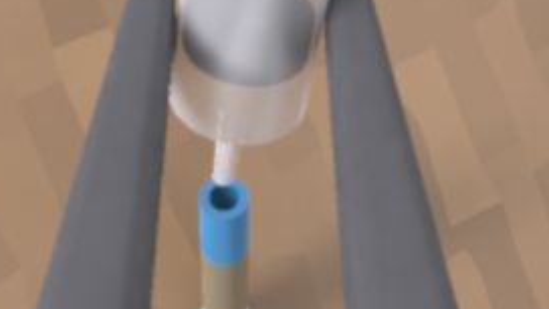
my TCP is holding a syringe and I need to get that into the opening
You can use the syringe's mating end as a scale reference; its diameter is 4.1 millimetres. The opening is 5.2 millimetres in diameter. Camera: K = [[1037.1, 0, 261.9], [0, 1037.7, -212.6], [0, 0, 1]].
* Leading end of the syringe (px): (223, 177)
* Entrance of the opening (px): (224, 197)
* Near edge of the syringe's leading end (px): (223, 185)
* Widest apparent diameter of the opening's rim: 31 px
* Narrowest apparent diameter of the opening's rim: 27 px
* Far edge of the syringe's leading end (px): (223, 169)
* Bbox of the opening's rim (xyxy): [208, 183, 239, 211]
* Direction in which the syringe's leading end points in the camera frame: [-0.14, 0.90, 0.42]
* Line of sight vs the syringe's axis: 44 degrees
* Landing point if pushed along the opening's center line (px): (224, 212)
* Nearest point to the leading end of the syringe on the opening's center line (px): (223, 162)
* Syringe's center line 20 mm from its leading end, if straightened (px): (222, 92)
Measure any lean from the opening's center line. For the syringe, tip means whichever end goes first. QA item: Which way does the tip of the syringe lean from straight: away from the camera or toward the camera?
The tip leans 8° toward the camera.
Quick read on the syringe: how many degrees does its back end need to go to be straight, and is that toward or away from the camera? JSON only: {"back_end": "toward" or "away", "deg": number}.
{"back_end": "toward", "deg": 8}
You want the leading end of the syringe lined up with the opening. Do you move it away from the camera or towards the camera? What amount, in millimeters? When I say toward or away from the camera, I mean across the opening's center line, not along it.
2.9 mm away
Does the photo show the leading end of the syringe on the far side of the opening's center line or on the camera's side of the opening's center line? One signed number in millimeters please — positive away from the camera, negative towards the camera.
-2.9
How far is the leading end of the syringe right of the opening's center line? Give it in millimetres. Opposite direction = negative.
0.0
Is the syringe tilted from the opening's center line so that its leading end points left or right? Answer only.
Left
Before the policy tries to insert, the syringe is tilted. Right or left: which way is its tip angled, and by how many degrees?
Left, 7 degrees
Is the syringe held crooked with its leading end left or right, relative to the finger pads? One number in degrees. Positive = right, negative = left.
-7
